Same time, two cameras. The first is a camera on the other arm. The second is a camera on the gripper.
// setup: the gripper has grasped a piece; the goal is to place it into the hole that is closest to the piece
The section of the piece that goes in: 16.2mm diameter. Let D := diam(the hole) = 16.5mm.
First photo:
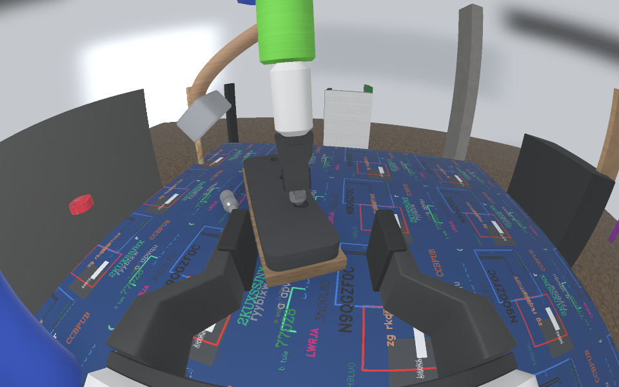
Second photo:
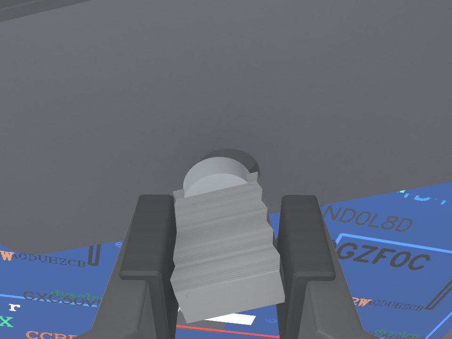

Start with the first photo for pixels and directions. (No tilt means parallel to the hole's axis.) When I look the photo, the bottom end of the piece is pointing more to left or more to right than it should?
right
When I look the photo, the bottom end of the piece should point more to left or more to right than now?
left
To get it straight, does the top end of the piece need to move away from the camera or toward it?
Toward
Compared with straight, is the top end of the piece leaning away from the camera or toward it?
Away
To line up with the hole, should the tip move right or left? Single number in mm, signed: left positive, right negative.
-2.1
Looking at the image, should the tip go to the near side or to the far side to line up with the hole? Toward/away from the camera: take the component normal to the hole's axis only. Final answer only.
Far side
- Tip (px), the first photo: (299, 203)
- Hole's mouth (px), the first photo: (301, 203)
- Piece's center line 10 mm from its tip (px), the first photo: (297, 194)
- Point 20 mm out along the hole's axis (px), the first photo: (300, 186)
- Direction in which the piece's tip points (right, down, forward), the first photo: [0.11, 0.88, 0.46]
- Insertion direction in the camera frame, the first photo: [-0.01, 0.87, 0.50]
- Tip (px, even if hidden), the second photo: (216, 173)
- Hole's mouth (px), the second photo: (227, 174)
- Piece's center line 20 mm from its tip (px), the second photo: (222, 226)
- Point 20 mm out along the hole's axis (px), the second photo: (231, 234)
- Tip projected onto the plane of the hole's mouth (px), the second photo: (216, 167)
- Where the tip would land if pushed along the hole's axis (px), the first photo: (299, 205)
